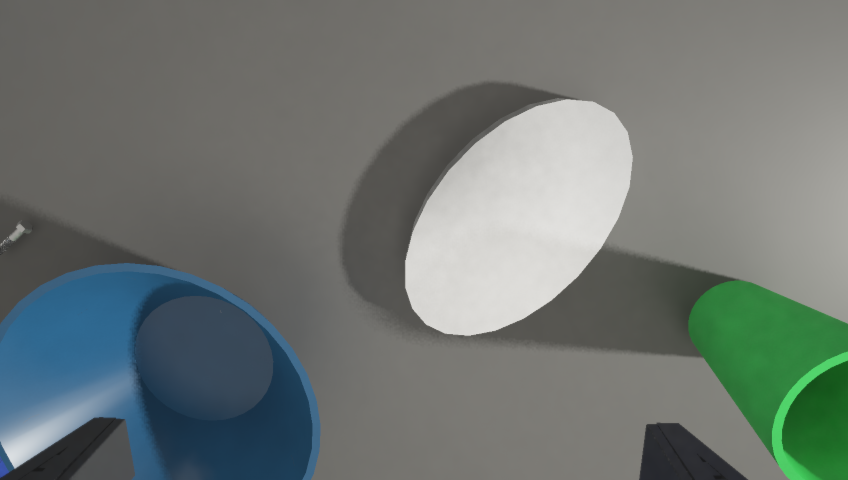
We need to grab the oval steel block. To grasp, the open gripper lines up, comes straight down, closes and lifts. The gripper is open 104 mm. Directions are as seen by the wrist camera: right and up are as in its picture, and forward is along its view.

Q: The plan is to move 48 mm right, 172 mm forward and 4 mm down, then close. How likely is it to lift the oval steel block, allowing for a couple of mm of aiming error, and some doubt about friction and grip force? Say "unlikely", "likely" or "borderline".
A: unlikely

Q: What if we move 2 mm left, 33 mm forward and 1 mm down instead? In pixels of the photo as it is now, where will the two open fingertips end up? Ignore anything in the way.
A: (188, 403) and (582, 406)

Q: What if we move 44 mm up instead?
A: (131, 232) and (641, 233)
